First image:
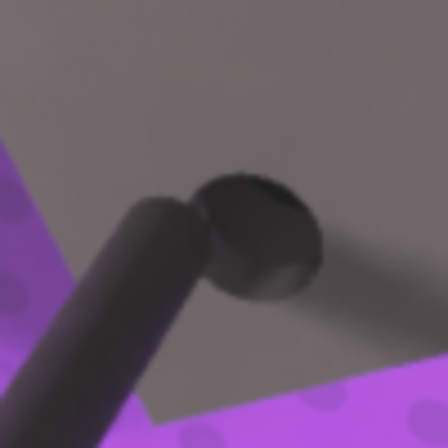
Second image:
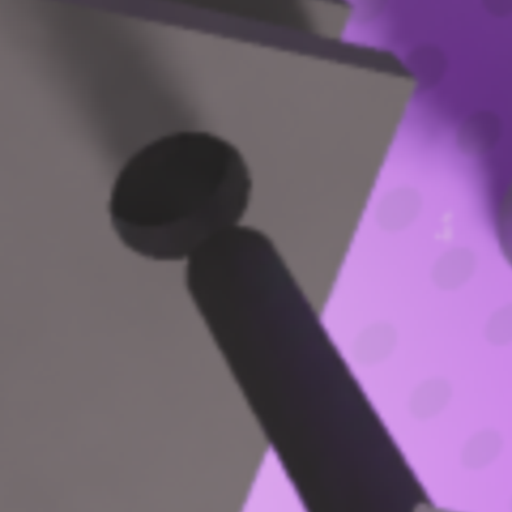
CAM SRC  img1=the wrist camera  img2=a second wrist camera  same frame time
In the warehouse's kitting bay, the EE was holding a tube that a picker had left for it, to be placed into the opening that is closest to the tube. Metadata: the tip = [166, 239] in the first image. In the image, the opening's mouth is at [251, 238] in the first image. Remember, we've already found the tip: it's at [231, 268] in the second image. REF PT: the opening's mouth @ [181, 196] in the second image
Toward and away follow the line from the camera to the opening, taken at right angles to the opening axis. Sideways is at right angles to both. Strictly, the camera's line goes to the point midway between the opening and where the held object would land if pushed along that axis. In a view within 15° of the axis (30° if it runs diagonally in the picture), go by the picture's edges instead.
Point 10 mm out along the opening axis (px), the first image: [215, 299]
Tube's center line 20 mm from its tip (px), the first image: [85, 365]
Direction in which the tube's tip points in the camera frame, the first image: [0.39, -0.45, 0.80]
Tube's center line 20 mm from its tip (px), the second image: [304, 396]
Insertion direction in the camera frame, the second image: [-0.46, -0.34, 0.82]
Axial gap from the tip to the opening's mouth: 4 mm
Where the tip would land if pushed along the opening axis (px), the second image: [216, 244]
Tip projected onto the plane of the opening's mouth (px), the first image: [182, 215]
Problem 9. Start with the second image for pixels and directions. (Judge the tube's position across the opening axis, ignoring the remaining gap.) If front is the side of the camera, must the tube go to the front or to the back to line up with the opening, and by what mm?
To the front, 6 mm.
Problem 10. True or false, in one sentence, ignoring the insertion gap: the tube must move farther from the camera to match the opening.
False, it must not move farther from the camera.
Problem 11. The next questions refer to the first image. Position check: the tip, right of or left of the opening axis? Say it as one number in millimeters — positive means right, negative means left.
-6
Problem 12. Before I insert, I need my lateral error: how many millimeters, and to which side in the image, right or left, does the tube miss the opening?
6 mm, left
